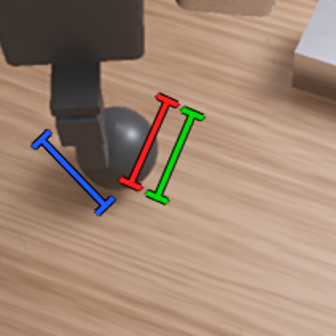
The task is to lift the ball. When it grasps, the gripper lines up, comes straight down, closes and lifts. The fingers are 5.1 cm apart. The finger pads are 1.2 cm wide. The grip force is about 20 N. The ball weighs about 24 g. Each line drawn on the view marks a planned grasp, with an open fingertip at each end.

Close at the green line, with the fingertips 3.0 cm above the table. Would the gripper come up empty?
Yes
